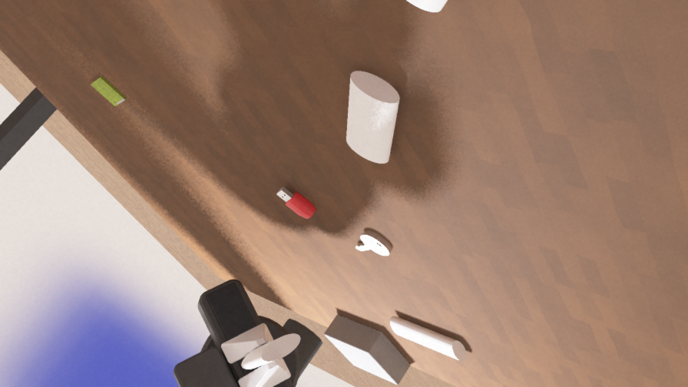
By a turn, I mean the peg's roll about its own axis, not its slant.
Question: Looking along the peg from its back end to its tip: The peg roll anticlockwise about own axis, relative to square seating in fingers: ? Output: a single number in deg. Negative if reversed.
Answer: -3.2

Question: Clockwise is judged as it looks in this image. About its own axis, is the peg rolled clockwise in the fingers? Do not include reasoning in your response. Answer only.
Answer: No

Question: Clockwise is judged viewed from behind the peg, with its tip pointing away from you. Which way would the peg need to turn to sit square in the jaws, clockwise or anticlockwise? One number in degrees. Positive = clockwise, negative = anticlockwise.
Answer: -3.2

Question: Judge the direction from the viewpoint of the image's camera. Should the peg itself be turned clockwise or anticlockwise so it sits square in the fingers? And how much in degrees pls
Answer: Clockwise, 3.2°
